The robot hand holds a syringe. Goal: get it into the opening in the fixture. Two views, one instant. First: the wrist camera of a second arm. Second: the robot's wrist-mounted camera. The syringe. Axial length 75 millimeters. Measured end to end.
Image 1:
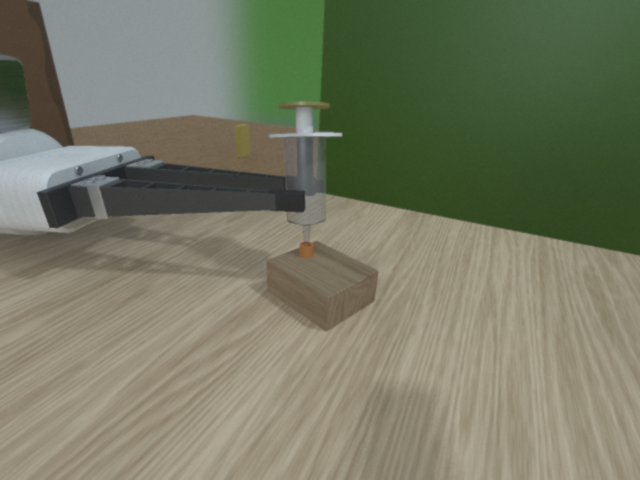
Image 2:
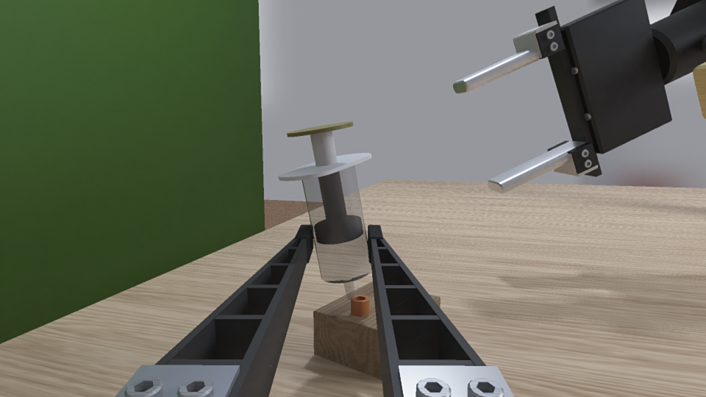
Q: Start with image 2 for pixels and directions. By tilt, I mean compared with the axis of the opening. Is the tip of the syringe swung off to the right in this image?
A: Yes.

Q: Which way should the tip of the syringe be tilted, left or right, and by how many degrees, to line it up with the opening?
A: Left, 10 degrees

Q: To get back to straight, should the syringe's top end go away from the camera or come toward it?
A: Away

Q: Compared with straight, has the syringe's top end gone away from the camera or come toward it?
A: Toward

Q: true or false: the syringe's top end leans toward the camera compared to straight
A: true

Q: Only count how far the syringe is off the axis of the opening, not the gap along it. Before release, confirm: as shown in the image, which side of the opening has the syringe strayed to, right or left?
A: Left
